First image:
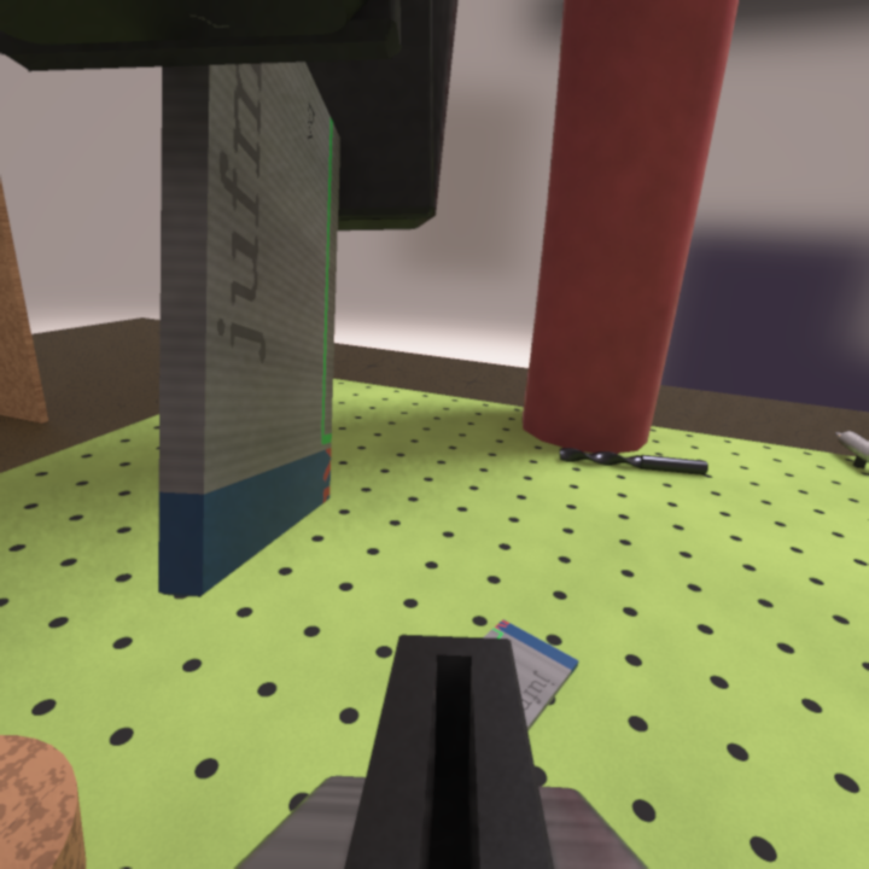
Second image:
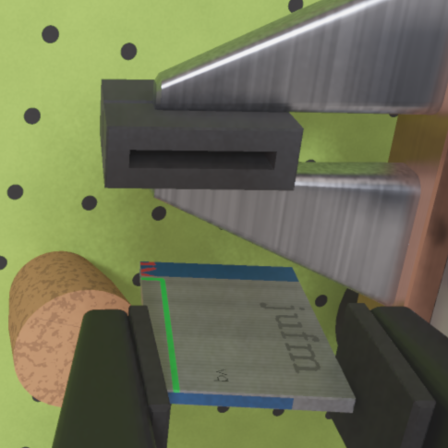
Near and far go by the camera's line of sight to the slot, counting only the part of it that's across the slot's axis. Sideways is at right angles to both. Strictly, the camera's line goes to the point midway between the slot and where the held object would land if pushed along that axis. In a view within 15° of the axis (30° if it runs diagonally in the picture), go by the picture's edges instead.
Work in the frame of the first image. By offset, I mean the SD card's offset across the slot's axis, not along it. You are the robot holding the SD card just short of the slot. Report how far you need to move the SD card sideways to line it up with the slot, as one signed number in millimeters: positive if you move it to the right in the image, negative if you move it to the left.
+13 mm

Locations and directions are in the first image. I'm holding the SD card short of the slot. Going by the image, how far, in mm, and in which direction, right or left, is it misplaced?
13 mm, left

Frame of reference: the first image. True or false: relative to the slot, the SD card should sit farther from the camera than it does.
False

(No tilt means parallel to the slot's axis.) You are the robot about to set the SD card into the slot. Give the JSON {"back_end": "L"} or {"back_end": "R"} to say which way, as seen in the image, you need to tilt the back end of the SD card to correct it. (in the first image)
{"back_end": "L"}

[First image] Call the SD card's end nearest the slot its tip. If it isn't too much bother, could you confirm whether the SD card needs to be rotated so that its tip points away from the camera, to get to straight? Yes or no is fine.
Yes

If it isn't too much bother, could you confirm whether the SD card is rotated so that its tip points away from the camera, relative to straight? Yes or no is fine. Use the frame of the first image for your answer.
No

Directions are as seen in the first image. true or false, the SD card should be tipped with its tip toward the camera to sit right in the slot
false
